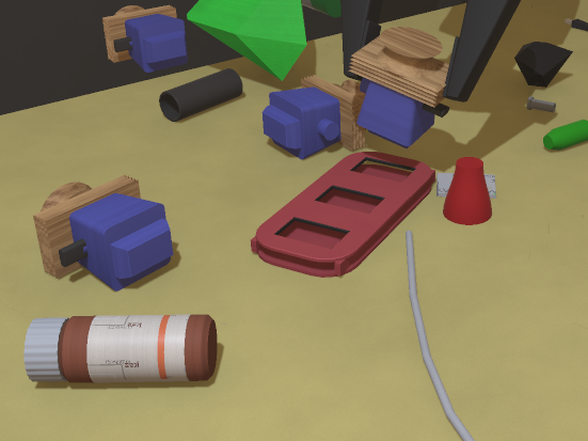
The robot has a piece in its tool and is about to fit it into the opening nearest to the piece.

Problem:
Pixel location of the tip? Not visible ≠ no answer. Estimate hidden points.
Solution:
[393, 135]
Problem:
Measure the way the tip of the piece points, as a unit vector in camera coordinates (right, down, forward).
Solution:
[-0.19, 0.78, 0.60]
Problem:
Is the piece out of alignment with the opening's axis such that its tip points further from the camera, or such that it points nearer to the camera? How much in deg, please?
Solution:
Further, 9°
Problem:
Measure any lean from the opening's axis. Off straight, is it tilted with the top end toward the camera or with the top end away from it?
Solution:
Top toward
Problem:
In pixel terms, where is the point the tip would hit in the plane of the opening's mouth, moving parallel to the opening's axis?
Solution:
[393, 159]
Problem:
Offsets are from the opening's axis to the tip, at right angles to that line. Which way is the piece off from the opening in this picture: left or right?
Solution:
right
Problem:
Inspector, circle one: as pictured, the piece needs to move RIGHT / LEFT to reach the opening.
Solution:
Left
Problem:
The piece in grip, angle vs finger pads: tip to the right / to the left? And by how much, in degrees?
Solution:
Left, 12°
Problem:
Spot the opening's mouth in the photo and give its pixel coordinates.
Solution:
[383, 169]
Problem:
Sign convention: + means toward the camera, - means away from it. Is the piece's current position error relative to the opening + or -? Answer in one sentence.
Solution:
The error is -.
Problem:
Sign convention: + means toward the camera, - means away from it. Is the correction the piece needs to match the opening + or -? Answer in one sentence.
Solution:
The correction is +.
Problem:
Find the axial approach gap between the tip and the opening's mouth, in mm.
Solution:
14.8 mm
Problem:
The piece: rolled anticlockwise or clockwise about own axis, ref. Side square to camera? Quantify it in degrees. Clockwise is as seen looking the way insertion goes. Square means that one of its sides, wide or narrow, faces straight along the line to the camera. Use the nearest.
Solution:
Clockwise, 23°
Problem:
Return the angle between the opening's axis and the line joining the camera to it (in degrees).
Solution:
63°
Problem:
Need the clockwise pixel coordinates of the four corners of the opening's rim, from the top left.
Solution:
[351, 170], [366, 157], [415, 168], [401, 181]
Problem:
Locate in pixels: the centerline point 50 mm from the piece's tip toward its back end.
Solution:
[409, 54]
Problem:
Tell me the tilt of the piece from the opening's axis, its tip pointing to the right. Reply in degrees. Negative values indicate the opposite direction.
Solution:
-9
